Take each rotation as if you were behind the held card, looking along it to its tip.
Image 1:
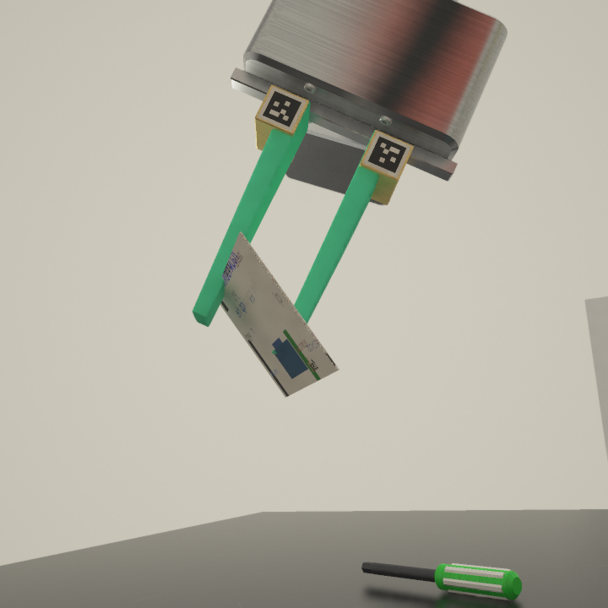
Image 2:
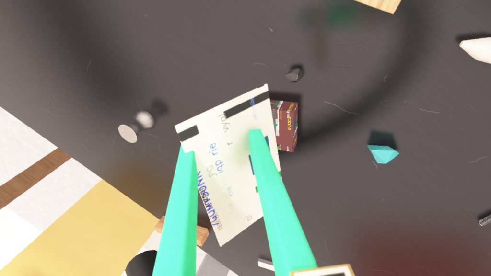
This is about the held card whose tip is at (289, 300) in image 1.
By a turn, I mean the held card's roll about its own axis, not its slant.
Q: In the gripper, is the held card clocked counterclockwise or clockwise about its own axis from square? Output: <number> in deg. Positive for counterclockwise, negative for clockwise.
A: +29.1
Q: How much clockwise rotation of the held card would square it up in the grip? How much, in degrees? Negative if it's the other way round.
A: +29.1
